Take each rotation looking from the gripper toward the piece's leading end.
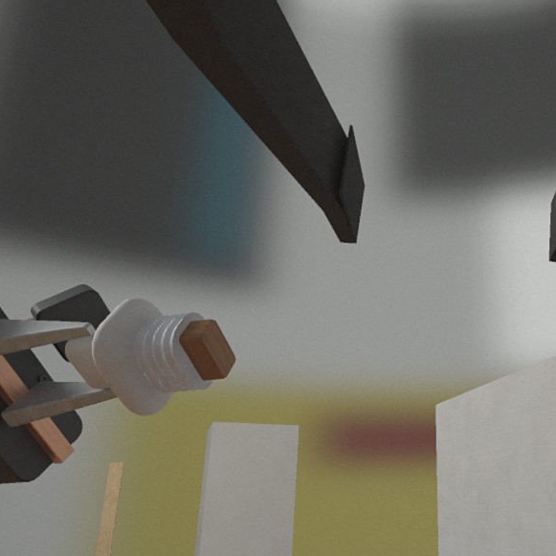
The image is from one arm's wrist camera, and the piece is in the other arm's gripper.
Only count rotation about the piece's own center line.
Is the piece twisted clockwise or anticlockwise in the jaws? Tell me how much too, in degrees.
6.6 deg clockwise
